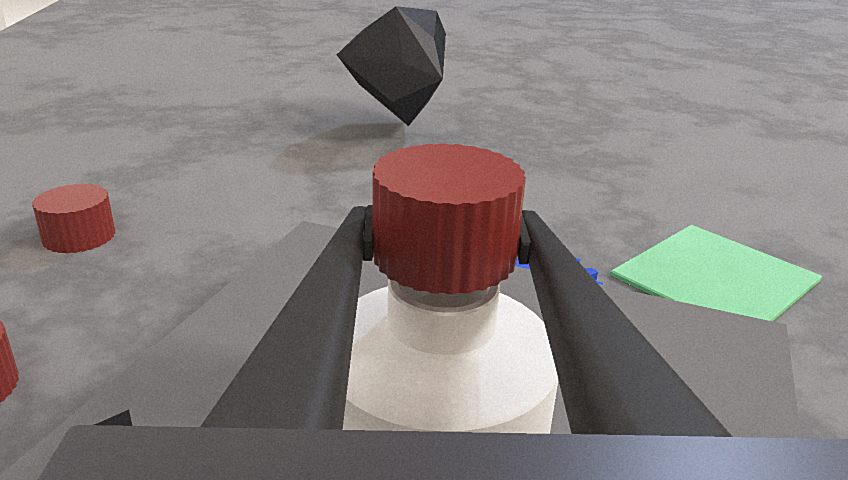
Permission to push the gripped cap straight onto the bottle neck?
Yes. It's lined up and straight, so guide it straight on.

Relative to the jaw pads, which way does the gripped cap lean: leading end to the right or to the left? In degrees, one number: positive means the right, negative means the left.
0

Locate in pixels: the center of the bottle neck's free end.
(443, 281)

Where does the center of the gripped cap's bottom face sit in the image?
(444, 255)

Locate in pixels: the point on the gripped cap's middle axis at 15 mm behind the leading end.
(448, 184)

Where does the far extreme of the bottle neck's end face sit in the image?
(445, 255)

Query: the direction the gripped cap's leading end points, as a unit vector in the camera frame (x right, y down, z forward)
[-0.03, 0.88, 0.47]

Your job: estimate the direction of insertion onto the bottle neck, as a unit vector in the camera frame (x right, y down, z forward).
[-0.03, 0.88, 0.47]

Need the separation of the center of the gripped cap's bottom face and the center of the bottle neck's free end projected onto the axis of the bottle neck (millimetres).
6.1 mm

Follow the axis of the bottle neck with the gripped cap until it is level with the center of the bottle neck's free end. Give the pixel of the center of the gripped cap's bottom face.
(443, 281)

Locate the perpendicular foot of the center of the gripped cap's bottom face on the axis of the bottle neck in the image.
(445, 255)
